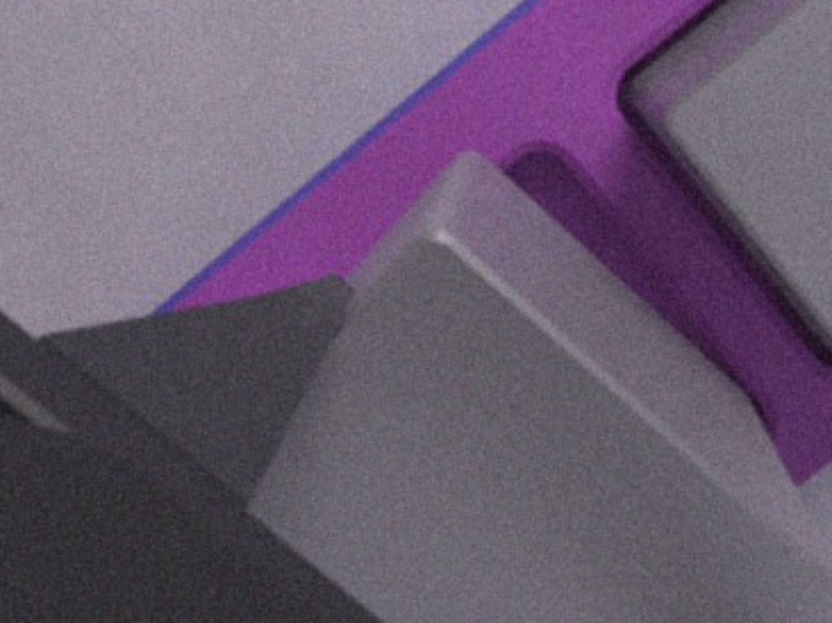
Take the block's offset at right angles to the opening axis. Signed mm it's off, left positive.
5.6 mm
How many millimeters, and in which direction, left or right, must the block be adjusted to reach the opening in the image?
5.6 mm, right
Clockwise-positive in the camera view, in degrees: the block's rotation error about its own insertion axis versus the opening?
-8.3°
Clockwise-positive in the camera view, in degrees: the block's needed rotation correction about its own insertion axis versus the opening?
8.3°
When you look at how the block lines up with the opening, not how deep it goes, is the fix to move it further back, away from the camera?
Yes
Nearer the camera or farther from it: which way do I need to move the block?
Farther from it.
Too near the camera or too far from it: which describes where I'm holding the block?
Too near the camera.
